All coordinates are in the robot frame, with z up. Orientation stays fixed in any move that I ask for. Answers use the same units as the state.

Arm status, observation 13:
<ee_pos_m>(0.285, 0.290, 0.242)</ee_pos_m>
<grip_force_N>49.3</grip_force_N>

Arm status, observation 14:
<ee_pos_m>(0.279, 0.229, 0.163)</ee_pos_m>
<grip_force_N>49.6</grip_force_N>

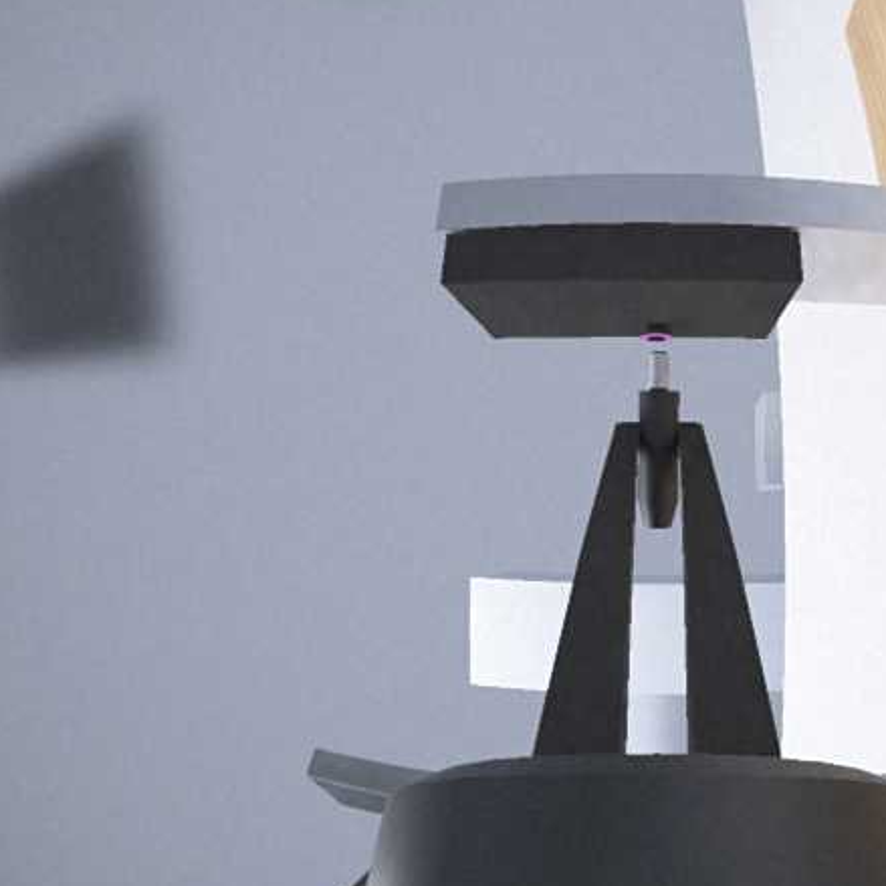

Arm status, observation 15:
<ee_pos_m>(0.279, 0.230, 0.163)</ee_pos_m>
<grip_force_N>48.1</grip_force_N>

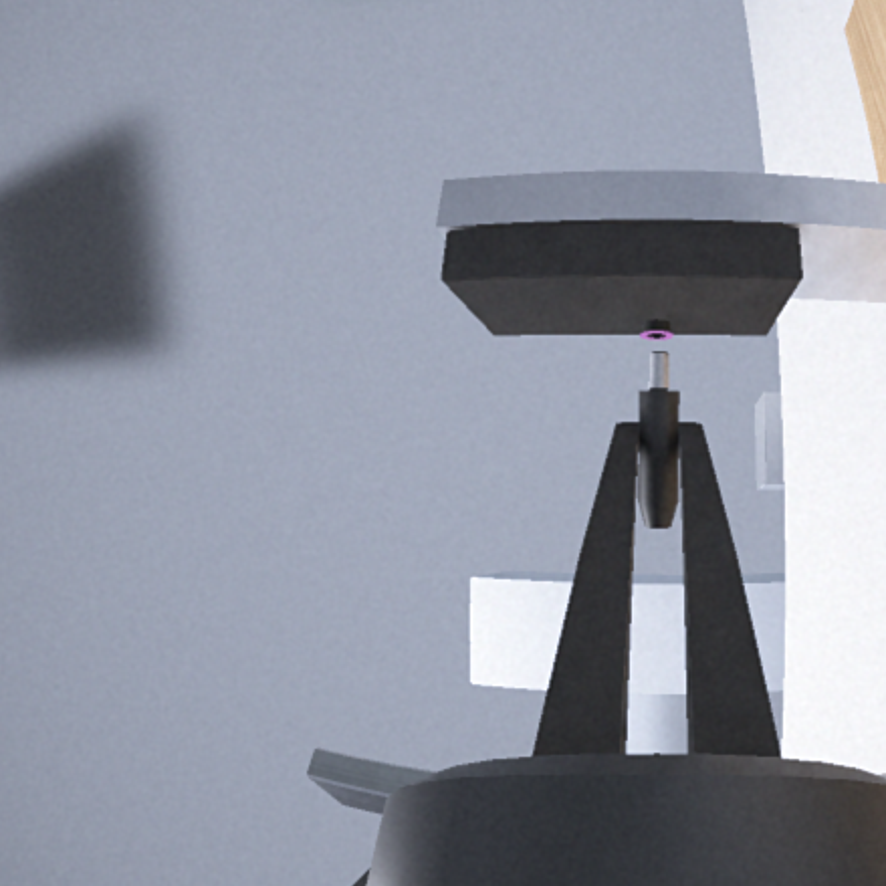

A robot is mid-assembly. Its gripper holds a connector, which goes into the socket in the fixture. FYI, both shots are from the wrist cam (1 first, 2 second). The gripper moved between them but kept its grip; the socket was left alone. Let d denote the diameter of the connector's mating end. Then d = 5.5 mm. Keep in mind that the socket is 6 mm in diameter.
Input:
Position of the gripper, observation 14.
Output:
(0.279, 0.229, 0.163)
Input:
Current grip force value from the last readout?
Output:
48.1 N
